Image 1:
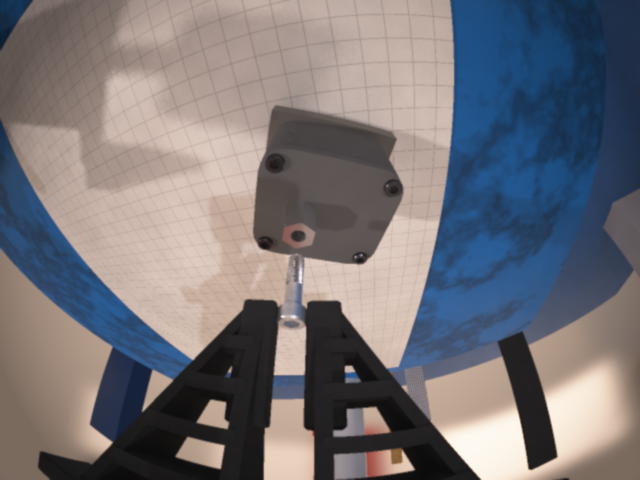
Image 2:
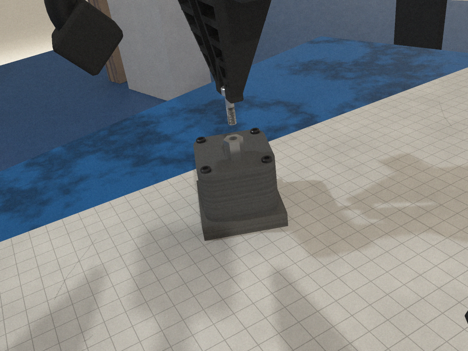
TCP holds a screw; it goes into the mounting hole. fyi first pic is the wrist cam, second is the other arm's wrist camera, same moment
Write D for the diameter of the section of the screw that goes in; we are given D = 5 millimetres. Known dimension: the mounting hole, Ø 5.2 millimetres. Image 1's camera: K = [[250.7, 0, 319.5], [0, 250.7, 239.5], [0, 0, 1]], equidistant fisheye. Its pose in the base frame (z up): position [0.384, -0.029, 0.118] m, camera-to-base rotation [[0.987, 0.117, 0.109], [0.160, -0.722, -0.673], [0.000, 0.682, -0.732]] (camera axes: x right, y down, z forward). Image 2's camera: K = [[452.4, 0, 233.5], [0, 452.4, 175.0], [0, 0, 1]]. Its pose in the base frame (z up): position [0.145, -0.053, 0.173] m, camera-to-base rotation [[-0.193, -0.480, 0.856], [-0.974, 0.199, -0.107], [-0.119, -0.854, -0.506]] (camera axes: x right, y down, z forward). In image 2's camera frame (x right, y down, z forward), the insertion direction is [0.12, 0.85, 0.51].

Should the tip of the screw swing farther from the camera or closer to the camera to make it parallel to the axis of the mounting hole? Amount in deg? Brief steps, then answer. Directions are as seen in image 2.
Tip at [232, 123]
10 mm back along its center line: [230, 107]
If it were straight, that would be at [230, 107]
The difference has a component of 0.0 px closer to the camera
At about 0.66 px/mm, that's 0.0 / 0.66 = 0.0 mm
Its rear end leans asin(0.0 / 10) = 0° that way
=> 0 degrees
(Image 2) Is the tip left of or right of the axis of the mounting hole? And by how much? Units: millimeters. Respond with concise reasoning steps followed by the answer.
Tip at [232, 123], mounting hole at [233, 138]
Gap along the axis ≈ 9.4 mm
Pushed straight in, it lands at [234, 138]
Its miss has a component of 1.3 px right
Scale that way ≈ 1.68 px/mm
Offset = 1.3 / 1.68 = 0.8 mm
=> right, 0.8 mm
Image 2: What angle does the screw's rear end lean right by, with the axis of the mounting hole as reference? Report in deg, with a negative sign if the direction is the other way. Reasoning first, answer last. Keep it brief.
Tip at [232, 123]
10 mm back along its center line: [230, 107]
If it were straight, that would be at [230, 107]
The difference has a component of 0.0 px left
At about 1.74 px/mm, that's 0.0 / 1.74 = 0.0 mm
Its rear end leans asin(0.0 / 10) = 0° that way
=> 0
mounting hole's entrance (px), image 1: [298, 236]
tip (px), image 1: [296, 258]
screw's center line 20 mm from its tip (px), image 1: [292, 315]
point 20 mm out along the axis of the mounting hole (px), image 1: [294, 284]
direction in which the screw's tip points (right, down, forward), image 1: [0.00, -0.68, 0.73]
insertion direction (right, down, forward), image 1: [0.00, -0.68, 0.73]
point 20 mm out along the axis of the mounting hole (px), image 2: [228, 107]
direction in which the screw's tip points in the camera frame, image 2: [0.12, 0.85, 0.51]
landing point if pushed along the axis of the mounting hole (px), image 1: [298, 238]
